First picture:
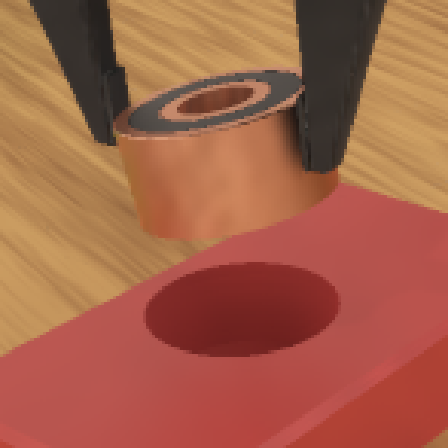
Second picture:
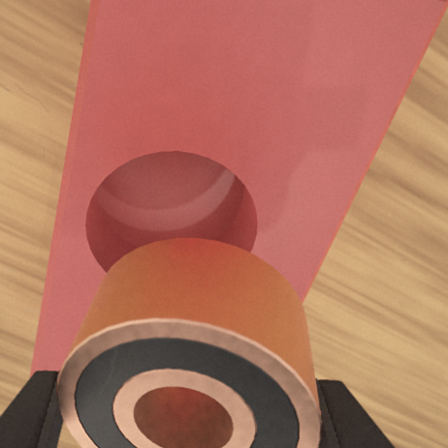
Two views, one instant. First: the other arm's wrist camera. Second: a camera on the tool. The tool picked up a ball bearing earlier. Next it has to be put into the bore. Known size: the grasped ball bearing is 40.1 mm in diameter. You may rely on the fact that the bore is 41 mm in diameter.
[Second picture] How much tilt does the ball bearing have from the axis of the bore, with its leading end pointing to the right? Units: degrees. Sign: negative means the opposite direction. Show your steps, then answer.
Leading end at [196, 327]
10 mm back along its center line: [190, 369]
If it were straight, that would be at [200, 369]
The difference has a component of 10.4 px to the left
At about 5.9 px/mm, that's 10.4 / 5.9 = 1.8 mm
Its back end leans asin(1.8 / 10) = 10° that way, so its leading end points to the right
So: 10
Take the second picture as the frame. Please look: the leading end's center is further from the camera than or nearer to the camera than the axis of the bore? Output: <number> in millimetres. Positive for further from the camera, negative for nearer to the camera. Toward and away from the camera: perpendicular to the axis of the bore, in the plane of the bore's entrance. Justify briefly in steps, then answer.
The second picture: leading end at [196, 327], bore at [171, 230]
The first picture: leading end at [240, 197], bore at [242, 306]
Let g be the gap along the axis, d the offset away from the second picture's camera, and s the offset to the right in the second picture
s ≈ 4.0 mm
In the second picture it looks 18.4 mm out along the axis: 0.53 g + 0.85 d - 0.03 s = 18.4
In the first picture it looks 21.4 mm out along the axis: 0.88 g - 0.42 d - 0.22 s = 21.4
Solving: g = 27.5 mm, d = 4.6 mm
So: 4.6
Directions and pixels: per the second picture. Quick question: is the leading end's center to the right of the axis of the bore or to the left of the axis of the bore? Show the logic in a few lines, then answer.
Leading end at [196, 327], bore at [171, 230]
Gap along the axis ≈ 27.5 mm
Pushed straight in, it lands at [189, 245]
Its miss has a component of 16.6 px to the right
Scale that way ≈ 4.15 px/mm
Offset = 16.6 / 4.15 = 4.0 mm
So: Right
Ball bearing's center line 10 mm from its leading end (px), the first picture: [227, 149]
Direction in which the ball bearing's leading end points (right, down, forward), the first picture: [0.19, 0.88, 0.44]
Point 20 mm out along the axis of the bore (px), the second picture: [173, 283]
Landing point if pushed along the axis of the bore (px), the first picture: [250, 319]
